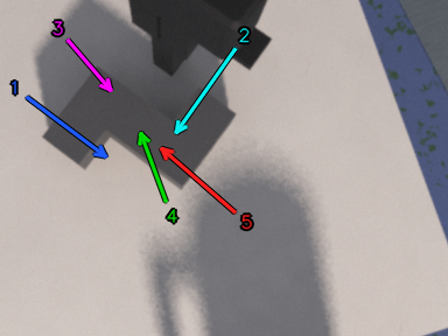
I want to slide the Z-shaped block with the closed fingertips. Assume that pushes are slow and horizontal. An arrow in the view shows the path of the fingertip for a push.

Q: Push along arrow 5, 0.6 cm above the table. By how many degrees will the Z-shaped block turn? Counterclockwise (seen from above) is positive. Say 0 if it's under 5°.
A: 0
